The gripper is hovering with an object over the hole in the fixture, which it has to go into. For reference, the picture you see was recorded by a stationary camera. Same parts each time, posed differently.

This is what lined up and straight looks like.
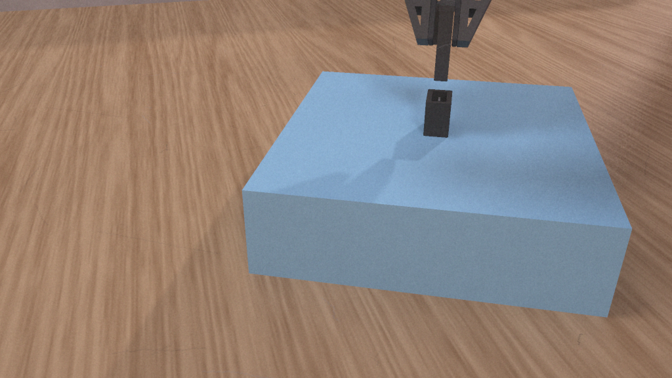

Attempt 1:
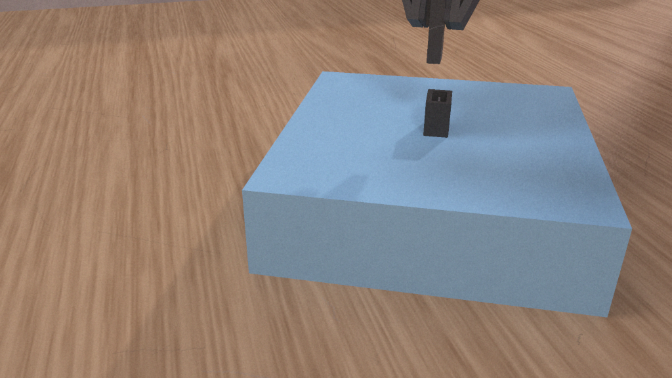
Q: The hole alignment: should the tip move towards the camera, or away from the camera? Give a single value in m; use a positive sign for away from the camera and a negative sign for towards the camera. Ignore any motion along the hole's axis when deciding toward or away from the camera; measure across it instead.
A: +0.0022

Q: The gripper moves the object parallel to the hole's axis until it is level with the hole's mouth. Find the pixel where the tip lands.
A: (431, 97)

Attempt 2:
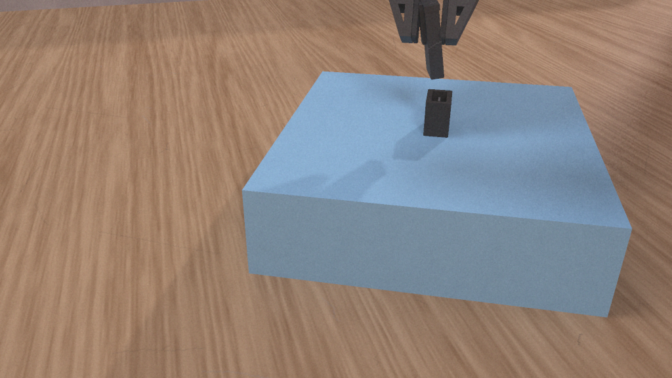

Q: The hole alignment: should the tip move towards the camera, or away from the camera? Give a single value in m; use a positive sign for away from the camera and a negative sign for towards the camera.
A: -0.0001

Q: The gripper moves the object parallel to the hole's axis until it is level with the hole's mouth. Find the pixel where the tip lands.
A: (433, 95)

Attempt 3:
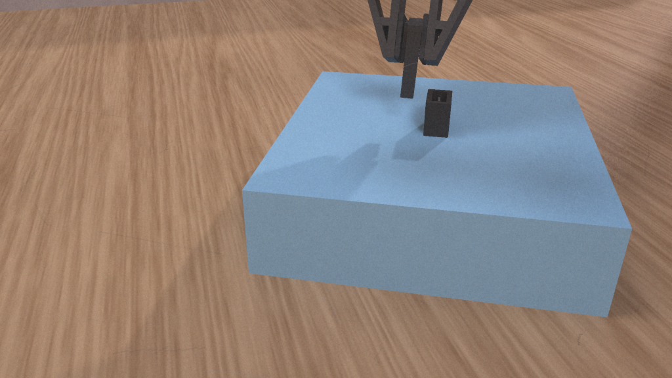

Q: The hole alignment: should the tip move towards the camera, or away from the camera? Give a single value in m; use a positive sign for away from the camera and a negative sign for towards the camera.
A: -0.0001

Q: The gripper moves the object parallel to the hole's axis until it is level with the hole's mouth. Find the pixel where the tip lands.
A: (407, 94)

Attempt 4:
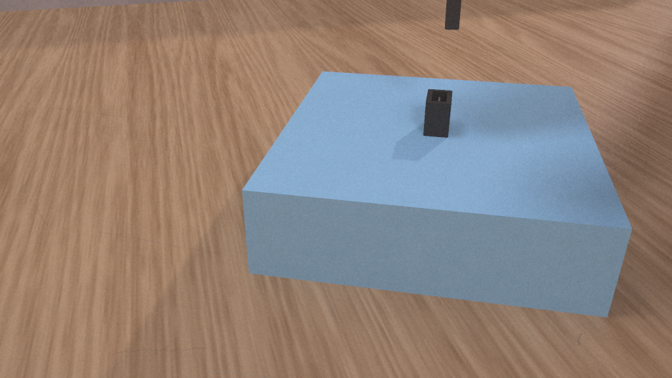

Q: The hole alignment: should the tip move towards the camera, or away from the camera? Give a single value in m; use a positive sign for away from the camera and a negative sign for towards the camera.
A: +0.0015

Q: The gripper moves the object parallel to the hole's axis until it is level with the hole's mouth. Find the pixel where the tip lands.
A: (445, 98)

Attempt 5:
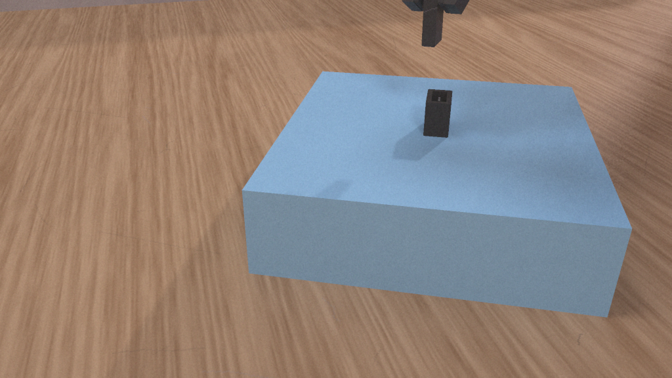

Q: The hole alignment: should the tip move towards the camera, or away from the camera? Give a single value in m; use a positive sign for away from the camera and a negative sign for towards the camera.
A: -0.0014

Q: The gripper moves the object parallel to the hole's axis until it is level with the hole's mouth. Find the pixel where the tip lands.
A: (427, 94)

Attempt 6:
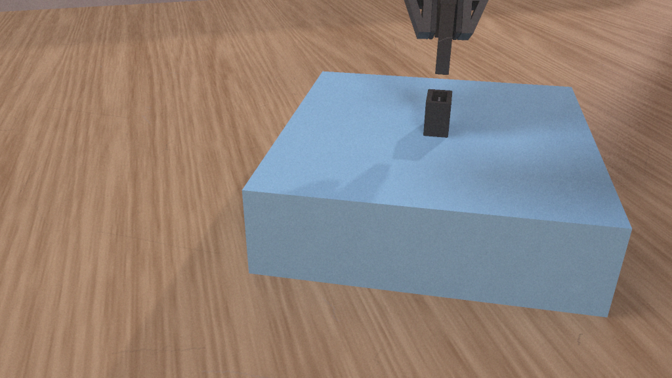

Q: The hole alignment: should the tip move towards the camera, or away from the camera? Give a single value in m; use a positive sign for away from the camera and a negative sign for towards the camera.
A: +0.0002

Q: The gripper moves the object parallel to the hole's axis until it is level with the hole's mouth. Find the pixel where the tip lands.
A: (440, 96)

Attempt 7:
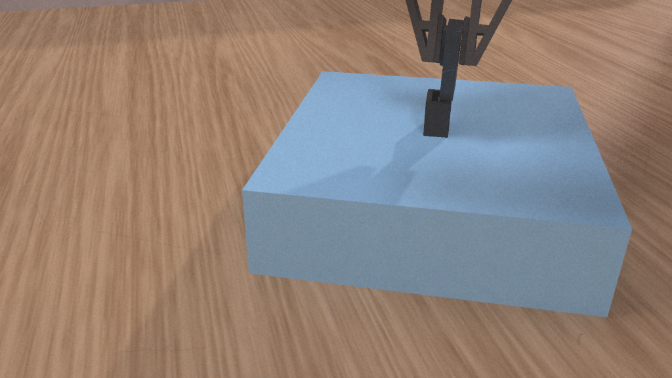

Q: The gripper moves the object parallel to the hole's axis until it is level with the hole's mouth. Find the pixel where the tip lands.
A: (447, 96)
